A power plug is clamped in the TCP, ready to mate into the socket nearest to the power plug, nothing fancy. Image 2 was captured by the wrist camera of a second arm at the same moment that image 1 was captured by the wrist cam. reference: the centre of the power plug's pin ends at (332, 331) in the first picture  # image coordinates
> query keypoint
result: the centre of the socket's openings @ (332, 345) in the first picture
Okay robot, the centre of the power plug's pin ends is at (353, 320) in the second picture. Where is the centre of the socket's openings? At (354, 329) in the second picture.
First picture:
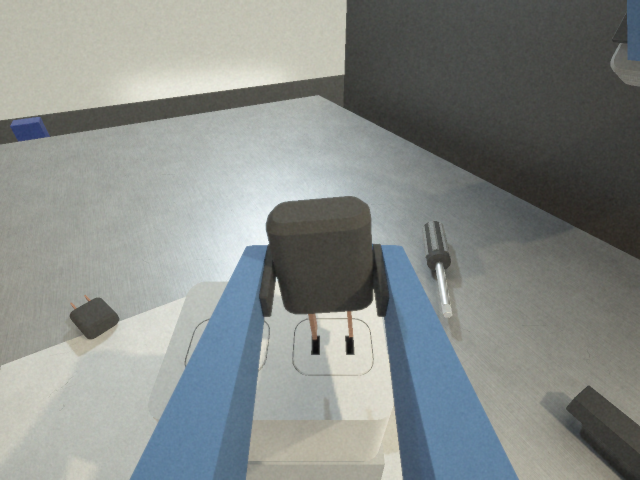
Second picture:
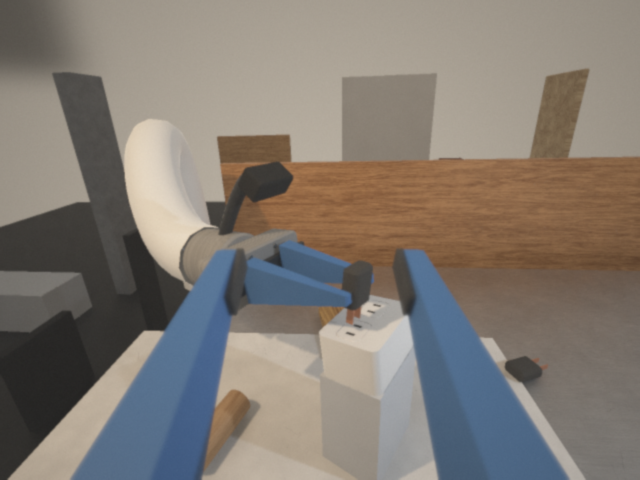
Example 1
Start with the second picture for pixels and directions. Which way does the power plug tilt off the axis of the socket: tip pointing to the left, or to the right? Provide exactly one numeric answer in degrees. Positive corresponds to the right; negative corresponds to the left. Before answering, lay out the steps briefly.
Tip at (353, 320)
50 mm back along its center line: (358, 266)
If it were straight, that would be at (348, 266)
The difference has a component of 10.5 px to the right
At about 1.25 px/mm, that's 10.5 / 1.25 = 8.4 mm
Its rear end leans asin(8.4 / 50) = 10° that way, so its tip points to the left
Answer: -10
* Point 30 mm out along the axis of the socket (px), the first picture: (334, 295)
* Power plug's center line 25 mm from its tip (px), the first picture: (326, 279)
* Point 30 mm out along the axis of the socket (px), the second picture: (351, 299)
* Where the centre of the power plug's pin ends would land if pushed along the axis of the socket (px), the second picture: (353, 329)
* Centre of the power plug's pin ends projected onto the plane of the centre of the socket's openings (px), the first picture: (332, 345)
